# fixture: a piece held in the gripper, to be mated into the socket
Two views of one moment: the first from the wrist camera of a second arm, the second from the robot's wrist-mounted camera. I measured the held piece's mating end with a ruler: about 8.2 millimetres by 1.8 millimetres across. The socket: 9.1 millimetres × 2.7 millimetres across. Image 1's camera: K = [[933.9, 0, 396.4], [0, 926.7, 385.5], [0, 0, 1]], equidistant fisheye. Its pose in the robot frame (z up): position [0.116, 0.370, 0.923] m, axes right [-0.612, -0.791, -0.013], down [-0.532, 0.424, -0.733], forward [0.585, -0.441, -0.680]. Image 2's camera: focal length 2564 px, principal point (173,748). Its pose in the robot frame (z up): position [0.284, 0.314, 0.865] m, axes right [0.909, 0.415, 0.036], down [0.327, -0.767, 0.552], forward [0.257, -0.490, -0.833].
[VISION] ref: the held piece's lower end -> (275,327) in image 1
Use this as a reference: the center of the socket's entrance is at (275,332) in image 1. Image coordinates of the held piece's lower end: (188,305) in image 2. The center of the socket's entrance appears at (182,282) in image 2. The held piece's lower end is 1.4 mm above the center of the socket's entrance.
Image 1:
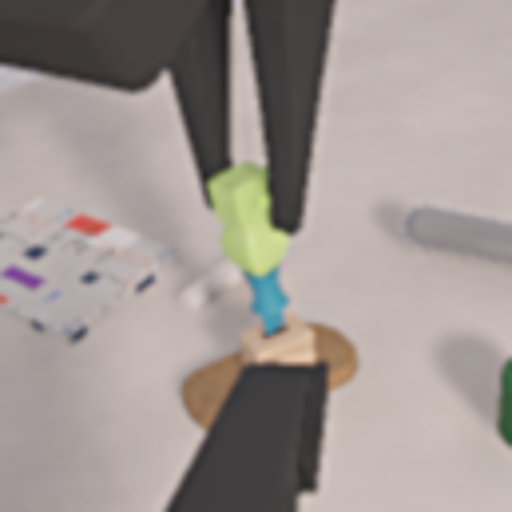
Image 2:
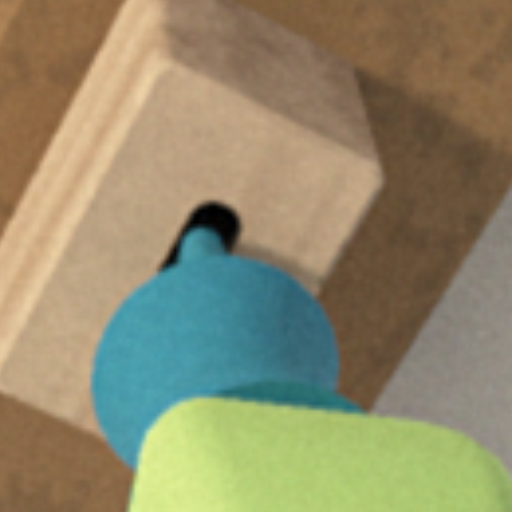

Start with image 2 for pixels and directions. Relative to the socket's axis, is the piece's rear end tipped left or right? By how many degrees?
6° right
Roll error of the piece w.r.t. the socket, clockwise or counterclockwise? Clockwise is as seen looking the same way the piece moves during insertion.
counterclockwise
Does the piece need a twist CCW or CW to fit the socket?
It needs a 17° twist CW.
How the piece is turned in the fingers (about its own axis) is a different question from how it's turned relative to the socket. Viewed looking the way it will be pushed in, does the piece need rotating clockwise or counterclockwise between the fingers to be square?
counterclockwise
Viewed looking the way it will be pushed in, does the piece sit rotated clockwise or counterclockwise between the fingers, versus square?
clockwise
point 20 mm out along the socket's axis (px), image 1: (268,278)
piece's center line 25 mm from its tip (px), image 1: (258,258)
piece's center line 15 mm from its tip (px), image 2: (237,436)
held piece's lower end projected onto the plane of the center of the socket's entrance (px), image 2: (186,293)
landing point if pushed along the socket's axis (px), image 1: (276,331)
